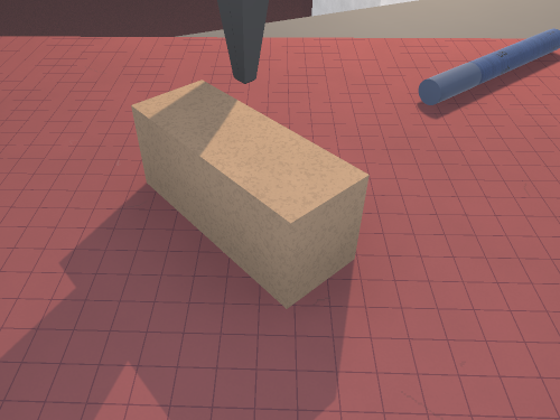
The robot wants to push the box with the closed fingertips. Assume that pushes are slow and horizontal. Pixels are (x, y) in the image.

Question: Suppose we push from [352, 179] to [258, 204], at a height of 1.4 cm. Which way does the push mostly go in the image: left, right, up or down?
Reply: left

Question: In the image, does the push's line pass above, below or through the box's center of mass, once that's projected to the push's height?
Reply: Below it

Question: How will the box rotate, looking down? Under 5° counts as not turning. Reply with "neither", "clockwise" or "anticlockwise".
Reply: clockwise
